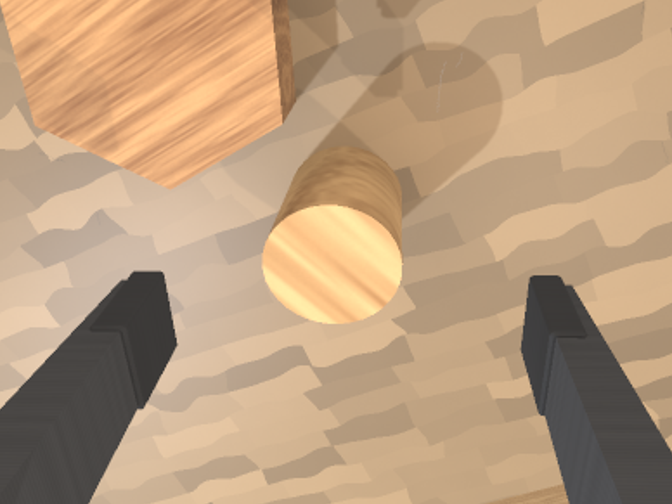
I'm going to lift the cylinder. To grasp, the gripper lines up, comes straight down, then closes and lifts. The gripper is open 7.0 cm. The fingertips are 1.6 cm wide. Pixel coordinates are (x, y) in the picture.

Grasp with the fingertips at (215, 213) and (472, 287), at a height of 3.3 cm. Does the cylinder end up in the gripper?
Yes
